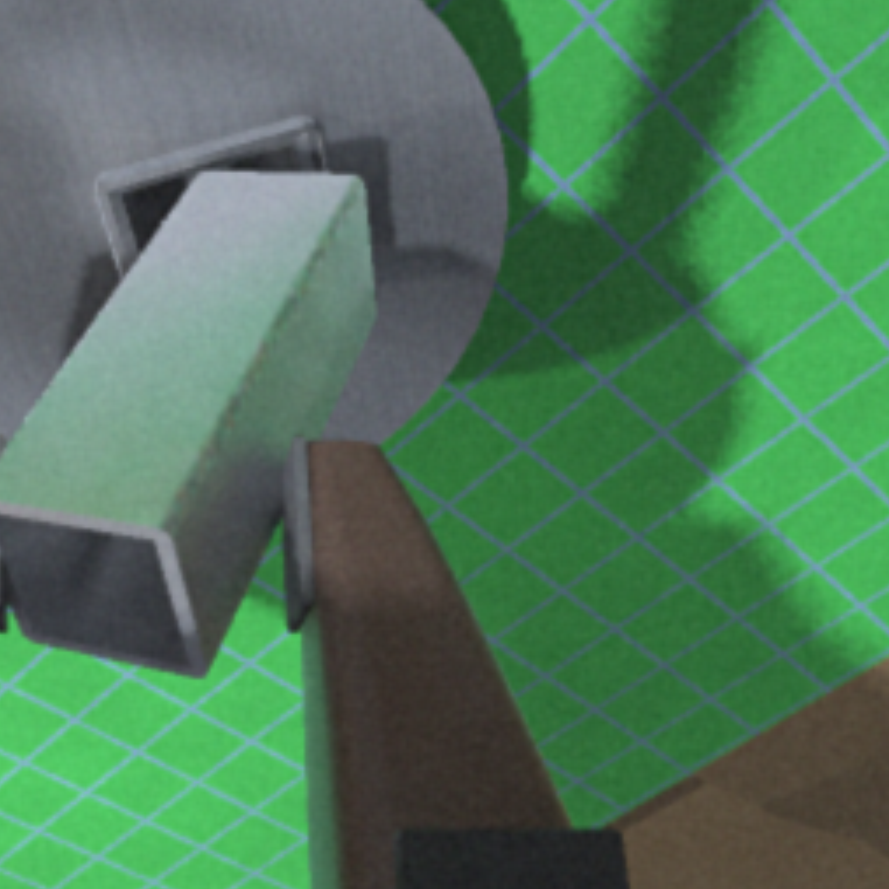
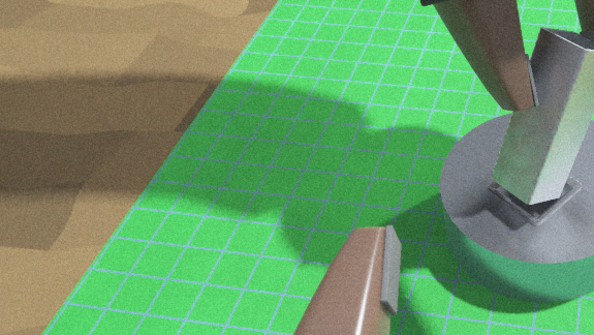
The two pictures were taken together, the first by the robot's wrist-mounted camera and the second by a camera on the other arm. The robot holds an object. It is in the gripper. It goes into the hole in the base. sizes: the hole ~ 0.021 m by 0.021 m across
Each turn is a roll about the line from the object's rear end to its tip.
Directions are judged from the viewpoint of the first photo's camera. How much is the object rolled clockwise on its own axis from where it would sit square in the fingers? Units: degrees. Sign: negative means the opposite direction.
-14

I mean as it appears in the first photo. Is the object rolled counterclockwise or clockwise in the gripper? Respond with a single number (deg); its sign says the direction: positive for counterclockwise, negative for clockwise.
+14

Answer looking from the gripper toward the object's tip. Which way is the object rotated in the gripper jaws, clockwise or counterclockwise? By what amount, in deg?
counterclockwise, 14 degrees

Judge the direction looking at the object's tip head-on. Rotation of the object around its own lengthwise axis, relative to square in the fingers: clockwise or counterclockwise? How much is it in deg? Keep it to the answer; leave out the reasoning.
clockwise, 14 degrees
